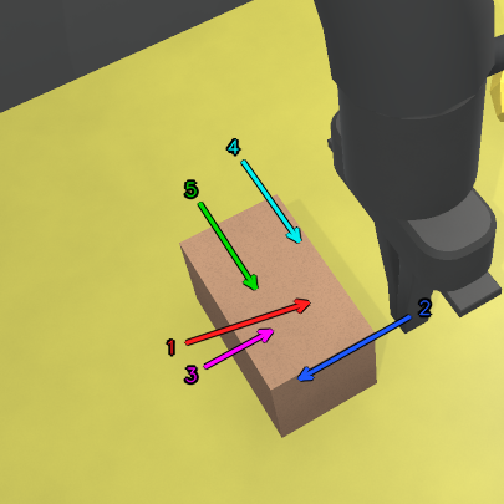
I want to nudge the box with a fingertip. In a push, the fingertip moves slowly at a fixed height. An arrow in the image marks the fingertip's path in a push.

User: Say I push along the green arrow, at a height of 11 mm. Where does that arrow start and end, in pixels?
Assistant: From [200, 204] to [254, 287]

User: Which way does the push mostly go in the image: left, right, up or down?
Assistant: down

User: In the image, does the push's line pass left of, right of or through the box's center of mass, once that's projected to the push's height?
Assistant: Through it

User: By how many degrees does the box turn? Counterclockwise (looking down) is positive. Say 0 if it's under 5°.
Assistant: 0
